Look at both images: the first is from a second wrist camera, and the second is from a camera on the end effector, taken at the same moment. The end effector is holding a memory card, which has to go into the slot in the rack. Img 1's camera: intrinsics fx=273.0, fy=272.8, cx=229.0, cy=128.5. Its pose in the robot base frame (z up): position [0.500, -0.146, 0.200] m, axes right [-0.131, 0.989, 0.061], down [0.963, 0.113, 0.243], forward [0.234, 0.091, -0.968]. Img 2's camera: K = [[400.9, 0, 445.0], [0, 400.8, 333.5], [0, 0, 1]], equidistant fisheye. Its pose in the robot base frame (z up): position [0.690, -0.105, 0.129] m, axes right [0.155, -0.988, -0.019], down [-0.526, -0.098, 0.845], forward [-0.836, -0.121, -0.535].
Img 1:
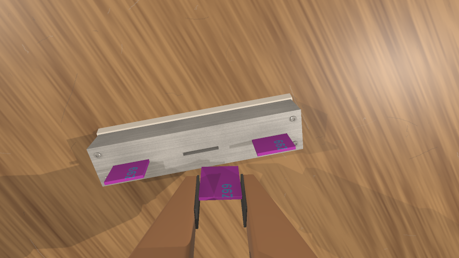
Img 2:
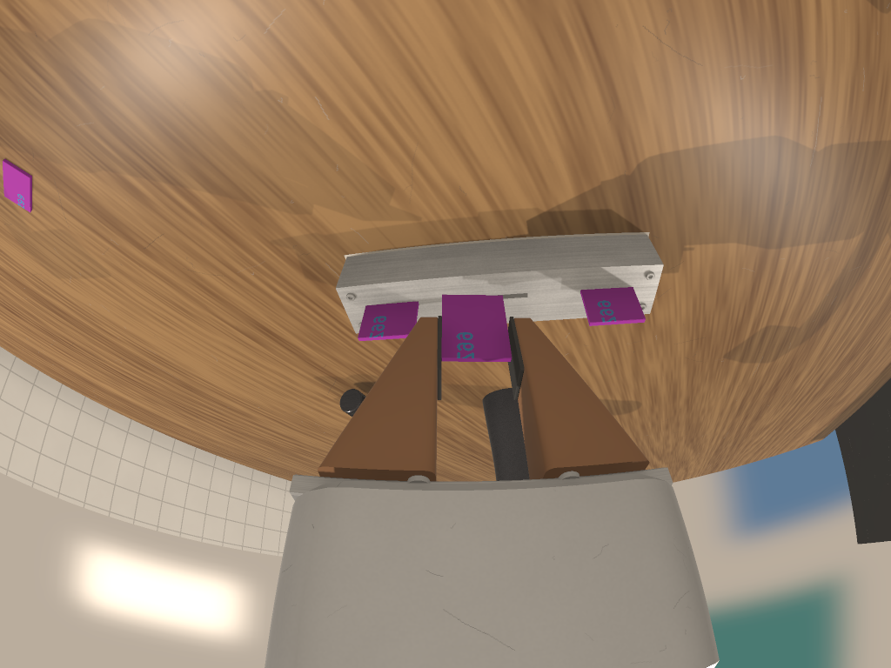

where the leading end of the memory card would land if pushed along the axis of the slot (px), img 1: (219, 160)
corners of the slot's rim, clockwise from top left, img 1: (182, 152), (218, 146), (218, 149), (183, 155)
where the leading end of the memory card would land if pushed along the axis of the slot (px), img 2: (472, 281)
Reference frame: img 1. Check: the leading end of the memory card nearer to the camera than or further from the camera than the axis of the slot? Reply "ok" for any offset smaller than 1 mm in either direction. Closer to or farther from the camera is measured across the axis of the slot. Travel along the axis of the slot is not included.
further
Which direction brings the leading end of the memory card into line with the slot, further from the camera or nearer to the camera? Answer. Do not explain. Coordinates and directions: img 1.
nearer
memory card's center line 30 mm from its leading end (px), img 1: (220, 196)
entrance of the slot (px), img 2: (499, 297)
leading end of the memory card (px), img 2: (472, 296)
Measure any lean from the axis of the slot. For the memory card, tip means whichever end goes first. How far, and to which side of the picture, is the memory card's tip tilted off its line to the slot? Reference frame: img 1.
3° to the right
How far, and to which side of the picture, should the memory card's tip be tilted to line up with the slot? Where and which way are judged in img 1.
3° to the left
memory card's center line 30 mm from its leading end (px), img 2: (476, 355)
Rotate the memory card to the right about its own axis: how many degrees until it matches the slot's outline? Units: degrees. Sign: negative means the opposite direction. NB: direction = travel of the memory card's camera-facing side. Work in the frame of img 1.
-9
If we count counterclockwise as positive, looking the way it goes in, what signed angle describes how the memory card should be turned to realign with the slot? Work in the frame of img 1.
9°
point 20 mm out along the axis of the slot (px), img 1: (200, 166)
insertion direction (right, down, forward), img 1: [-0.09, -0.40, 0.91]
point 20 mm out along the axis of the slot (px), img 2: (502, 331)
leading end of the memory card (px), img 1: (219, 167)
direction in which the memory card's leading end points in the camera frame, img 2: [0.00, -0.74, 0.67]
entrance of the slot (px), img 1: (200, 151)
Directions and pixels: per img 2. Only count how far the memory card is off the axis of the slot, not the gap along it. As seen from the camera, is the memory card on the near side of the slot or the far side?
near
